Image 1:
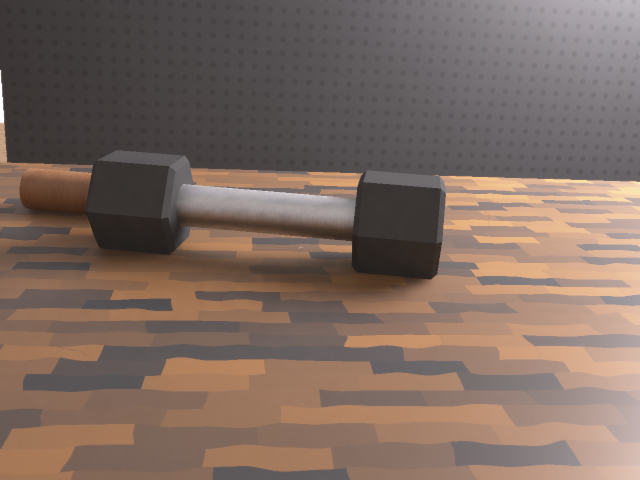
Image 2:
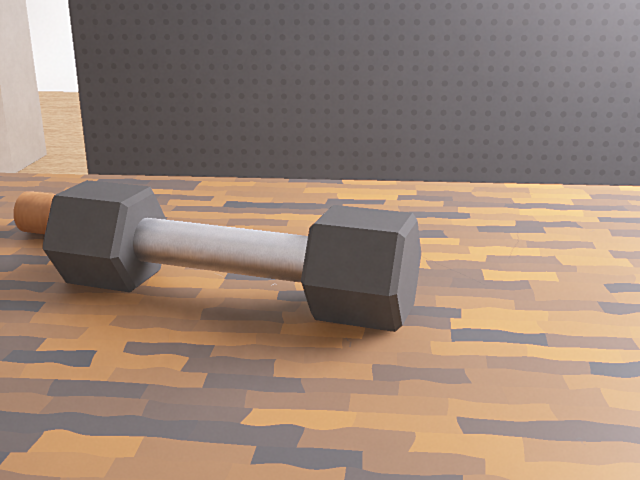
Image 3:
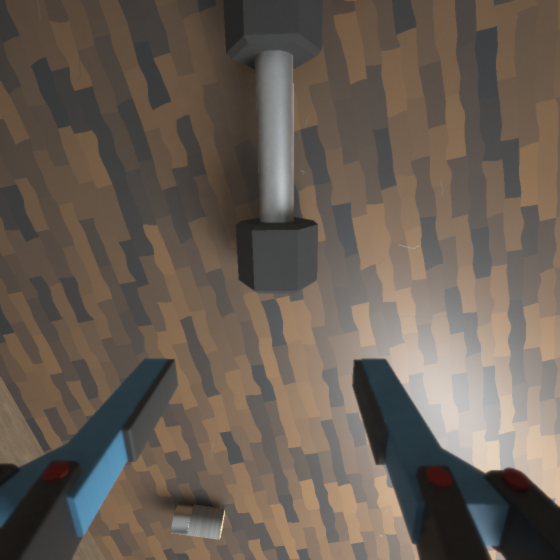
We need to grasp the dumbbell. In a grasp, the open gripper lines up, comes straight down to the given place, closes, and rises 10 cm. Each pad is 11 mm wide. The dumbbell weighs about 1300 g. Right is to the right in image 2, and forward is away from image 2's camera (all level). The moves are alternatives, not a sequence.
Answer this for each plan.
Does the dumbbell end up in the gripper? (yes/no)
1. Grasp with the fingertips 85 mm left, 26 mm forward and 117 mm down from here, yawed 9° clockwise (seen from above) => no
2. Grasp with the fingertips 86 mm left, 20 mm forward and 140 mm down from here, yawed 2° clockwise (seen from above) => yes
